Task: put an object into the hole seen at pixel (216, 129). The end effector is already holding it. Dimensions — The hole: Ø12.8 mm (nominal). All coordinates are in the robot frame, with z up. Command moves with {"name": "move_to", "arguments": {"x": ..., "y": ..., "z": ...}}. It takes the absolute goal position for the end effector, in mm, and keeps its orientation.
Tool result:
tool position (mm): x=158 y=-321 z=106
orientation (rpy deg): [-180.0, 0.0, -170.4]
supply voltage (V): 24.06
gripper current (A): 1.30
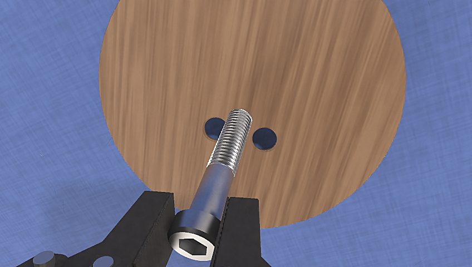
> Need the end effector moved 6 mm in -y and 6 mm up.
{"name": "move_to", "arguments": {"x": 158, "y": -327, "z": 112}}
